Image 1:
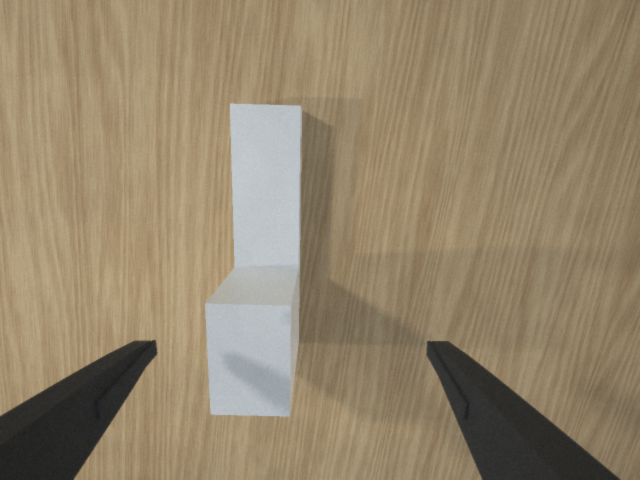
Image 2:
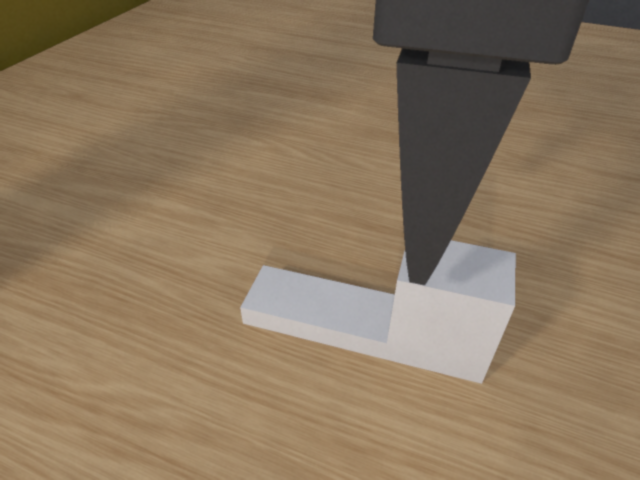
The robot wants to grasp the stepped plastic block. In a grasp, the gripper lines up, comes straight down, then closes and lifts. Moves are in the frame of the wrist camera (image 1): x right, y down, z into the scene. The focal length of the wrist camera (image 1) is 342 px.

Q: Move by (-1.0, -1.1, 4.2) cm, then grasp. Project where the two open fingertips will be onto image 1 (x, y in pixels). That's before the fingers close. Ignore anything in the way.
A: (177, 297) and (378, 298)

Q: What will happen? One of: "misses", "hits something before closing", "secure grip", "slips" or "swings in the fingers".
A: secure grip
